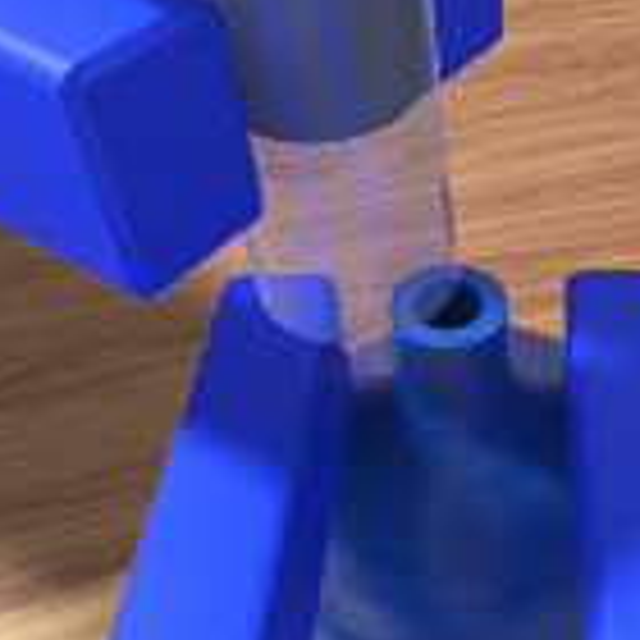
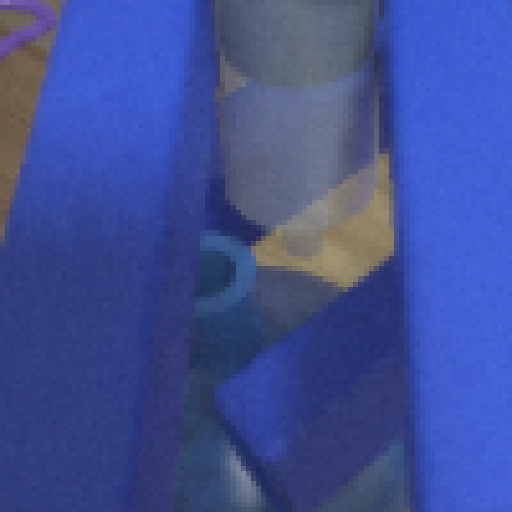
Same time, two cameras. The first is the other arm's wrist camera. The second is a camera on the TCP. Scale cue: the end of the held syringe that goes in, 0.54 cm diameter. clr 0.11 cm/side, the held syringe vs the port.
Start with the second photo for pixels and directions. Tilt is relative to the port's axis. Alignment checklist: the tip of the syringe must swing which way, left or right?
right

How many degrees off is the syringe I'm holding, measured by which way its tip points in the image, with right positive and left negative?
-2.2°
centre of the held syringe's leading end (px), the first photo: (377, 359)
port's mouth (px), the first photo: (449, 304)
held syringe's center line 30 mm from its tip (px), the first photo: (328, 106)
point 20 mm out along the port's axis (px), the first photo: (436, 152)
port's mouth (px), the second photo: (203, 273)
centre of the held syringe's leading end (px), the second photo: (304, 245)
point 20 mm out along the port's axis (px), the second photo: (184, 156)
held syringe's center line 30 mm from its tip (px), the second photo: (298, 58)
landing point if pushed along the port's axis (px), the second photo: (305, 261)
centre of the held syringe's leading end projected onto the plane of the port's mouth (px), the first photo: (381, 378)
